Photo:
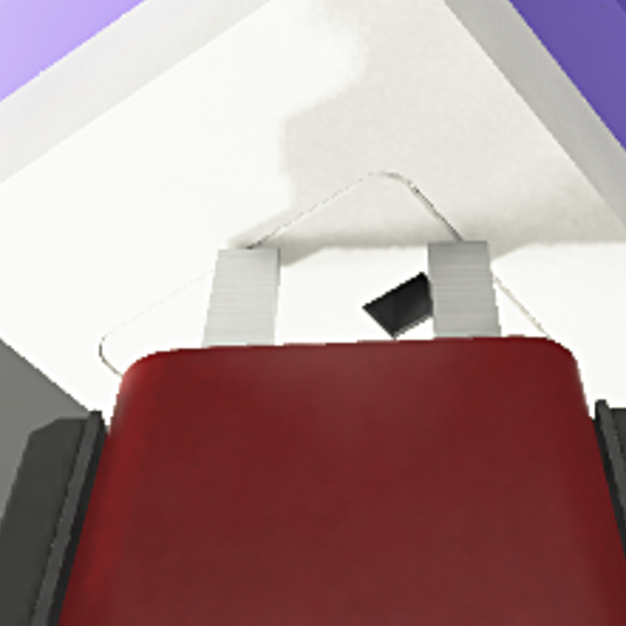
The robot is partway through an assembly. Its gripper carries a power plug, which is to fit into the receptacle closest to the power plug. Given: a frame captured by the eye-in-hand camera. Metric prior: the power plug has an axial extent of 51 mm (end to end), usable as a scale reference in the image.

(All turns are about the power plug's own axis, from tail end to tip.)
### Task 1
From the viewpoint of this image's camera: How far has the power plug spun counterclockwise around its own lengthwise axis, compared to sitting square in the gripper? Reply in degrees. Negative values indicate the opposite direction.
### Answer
2
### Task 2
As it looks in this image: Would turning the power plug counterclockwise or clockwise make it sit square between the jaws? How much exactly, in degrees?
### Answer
Clockwise, 2 degrees
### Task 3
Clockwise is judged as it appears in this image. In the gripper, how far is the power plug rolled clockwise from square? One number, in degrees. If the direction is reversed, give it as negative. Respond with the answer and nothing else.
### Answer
-2
